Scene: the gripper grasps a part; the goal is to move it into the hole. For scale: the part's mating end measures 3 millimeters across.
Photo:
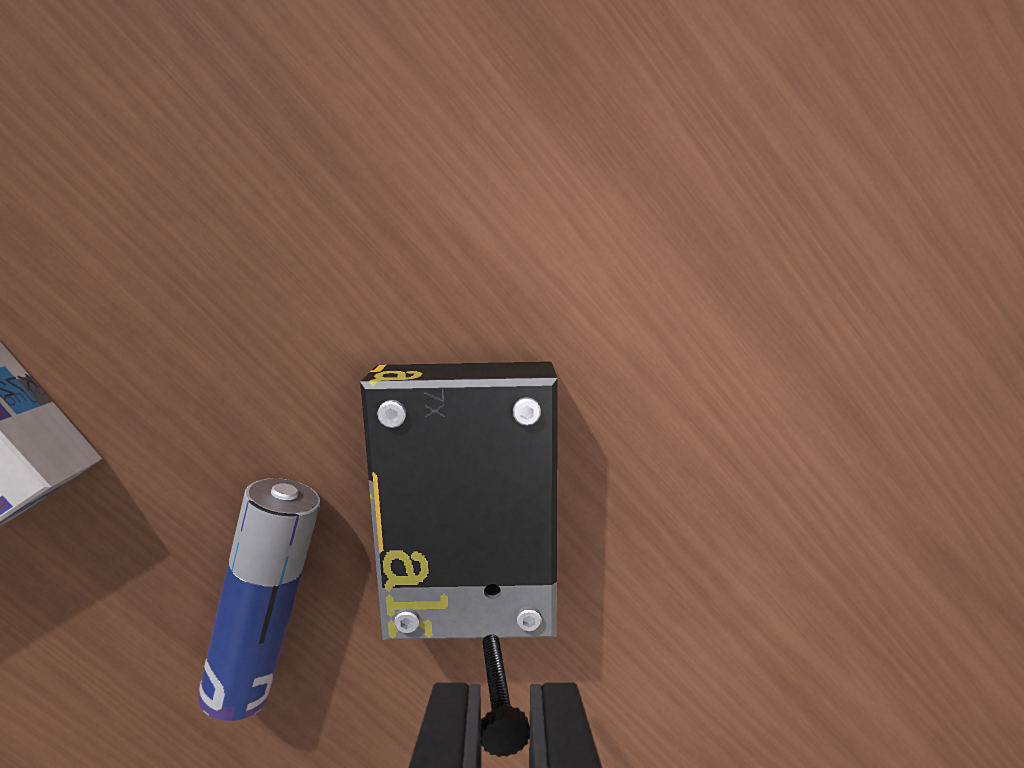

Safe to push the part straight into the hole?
No. Tilt the part's tail end 7.8° left and 3.1° to the near side, pivoting on its tip. Shift the part 1.6 mm to the near side. Then push it straight in.
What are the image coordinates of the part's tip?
(490, 640)
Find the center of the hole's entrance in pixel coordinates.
(492, 591)
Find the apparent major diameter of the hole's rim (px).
17 px
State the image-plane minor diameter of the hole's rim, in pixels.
15 px
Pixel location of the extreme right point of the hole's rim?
(500, 591)
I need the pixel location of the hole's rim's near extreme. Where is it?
(492, 584)
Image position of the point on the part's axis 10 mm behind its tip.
(497, 686)
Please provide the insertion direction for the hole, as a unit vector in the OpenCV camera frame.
[0.00, -0.26, 0.97]
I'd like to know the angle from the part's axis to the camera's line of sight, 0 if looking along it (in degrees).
42.0°
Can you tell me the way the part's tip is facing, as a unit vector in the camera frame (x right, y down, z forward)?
[-0.13, -0.31, 0.94]
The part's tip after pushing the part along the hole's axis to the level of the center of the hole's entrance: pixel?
(492, 599)
